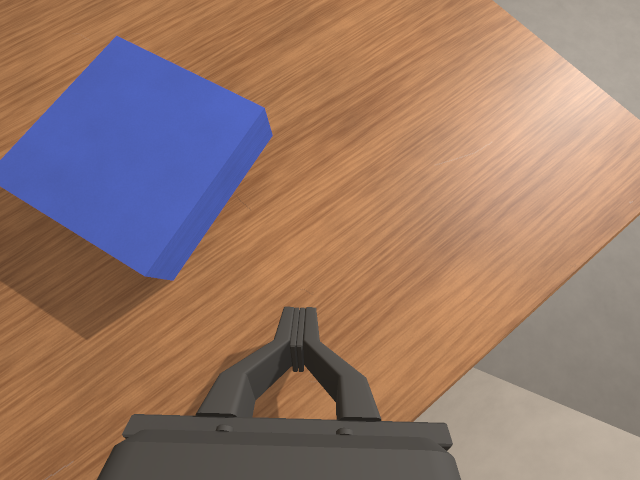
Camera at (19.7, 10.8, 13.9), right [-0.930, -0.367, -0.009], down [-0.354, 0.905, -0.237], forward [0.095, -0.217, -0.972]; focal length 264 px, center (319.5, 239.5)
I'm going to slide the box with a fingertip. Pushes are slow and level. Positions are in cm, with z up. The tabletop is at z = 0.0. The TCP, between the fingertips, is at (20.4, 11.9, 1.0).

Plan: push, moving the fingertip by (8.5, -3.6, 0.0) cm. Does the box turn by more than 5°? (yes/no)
no

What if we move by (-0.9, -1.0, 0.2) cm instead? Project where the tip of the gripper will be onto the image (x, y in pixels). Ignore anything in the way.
(325, 308)

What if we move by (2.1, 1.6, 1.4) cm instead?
(237, 341)
